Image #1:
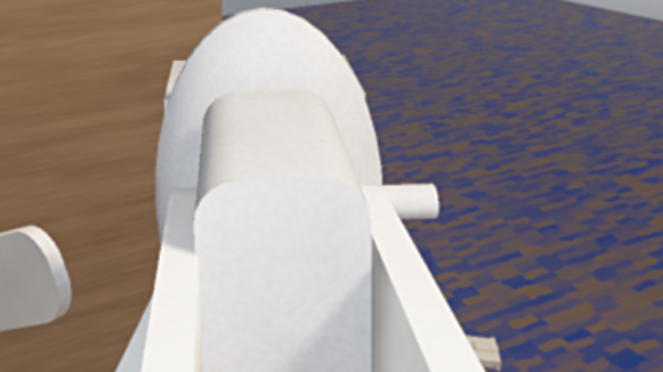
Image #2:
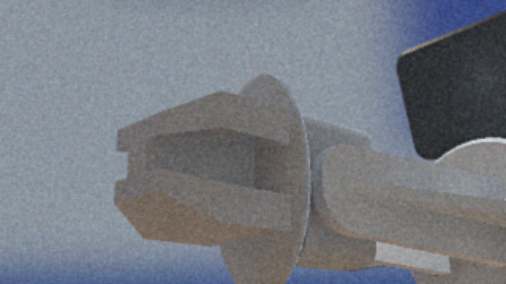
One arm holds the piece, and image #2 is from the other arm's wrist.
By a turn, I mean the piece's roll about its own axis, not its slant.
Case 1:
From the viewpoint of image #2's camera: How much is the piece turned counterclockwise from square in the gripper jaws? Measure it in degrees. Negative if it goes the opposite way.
-2

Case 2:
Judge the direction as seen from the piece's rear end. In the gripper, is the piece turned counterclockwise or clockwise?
Counterclockwise
